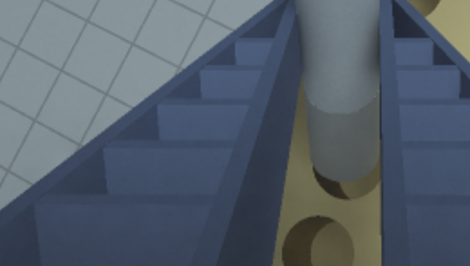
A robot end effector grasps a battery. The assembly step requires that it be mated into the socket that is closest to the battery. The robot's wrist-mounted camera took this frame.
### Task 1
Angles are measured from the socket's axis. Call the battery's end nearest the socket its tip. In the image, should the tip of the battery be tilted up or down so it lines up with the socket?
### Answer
up
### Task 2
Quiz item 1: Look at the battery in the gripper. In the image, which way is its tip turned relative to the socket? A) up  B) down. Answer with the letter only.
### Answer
B
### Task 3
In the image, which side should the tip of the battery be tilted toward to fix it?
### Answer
Right
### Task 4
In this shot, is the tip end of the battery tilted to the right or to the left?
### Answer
It's tilted to the left.
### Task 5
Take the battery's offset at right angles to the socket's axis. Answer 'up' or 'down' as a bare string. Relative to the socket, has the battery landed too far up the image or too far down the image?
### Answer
up
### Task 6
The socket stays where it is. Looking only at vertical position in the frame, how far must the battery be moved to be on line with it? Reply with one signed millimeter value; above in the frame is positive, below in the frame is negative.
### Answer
-1.1 mm
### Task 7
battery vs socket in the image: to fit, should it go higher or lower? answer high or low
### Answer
low
